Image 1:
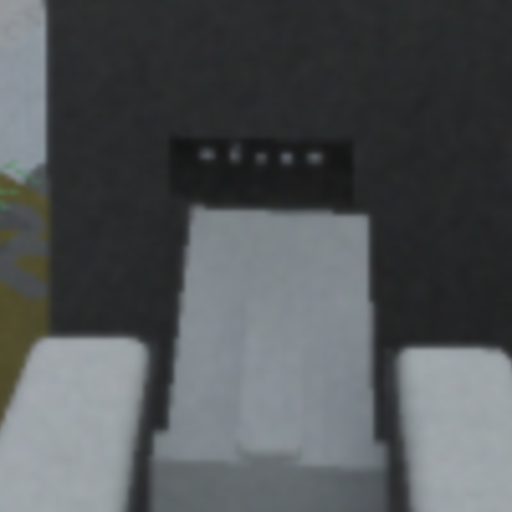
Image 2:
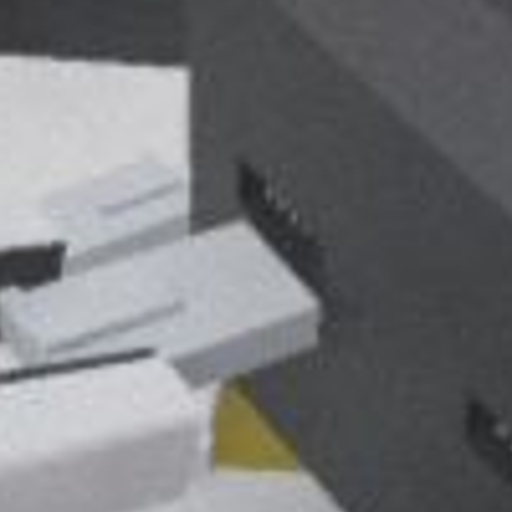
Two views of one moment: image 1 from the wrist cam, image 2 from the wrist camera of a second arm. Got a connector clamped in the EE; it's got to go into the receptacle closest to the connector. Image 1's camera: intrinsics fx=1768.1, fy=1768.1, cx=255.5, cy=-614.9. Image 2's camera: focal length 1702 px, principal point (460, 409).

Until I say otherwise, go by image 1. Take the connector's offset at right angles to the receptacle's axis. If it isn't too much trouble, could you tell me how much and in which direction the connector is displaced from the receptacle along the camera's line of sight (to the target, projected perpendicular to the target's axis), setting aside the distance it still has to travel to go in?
5.2 mm away from the camera
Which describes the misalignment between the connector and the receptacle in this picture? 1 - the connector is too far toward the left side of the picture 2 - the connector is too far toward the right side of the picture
2
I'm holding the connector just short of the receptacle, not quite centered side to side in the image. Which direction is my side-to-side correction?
Leftward.
